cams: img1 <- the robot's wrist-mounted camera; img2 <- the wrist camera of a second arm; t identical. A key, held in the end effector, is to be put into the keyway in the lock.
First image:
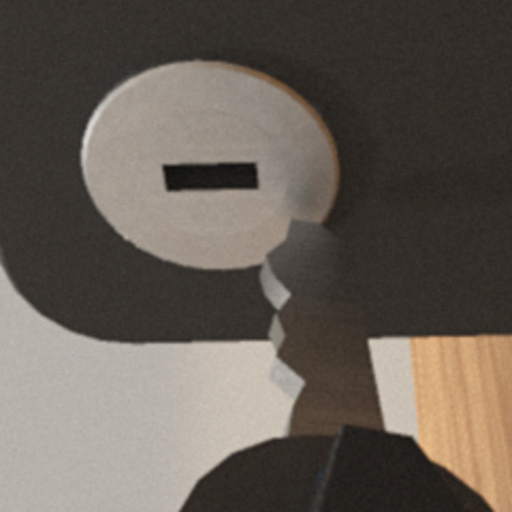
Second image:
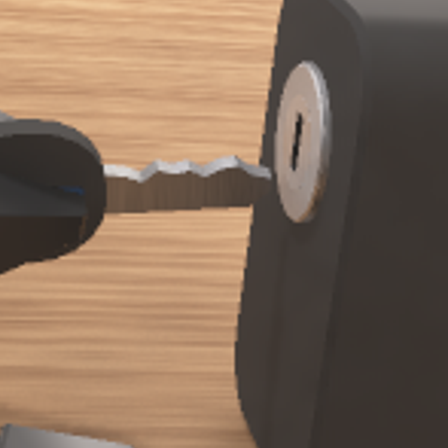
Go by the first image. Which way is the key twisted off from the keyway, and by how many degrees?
Clockwise, 17°
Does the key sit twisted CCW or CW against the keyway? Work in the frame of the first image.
It sits twisted 17° CW.
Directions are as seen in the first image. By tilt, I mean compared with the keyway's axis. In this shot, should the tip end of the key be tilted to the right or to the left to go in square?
It should be tilted to the right.
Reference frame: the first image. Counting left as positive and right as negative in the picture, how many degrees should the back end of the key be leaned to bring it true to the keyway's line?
7°
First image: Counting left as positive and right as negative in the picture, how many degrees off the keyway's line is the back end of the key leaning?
-7°
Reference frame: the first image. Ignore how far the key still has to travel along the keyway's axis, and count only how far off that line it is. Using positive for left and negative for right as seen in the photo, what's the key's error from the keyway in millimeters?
-8.8 mm
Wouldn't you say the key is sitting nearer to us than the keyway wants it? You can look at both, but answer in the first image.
No
